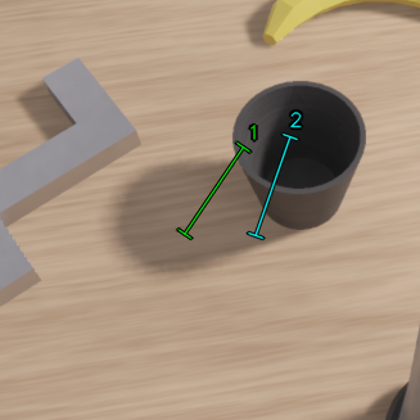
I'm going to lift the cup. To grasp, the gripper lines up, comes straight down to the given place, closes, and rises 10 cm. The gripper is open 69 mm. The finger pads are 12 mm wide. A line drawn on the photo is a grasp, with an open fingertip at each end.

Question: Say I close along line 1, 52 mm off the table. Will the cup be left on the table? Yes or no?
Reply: Yes
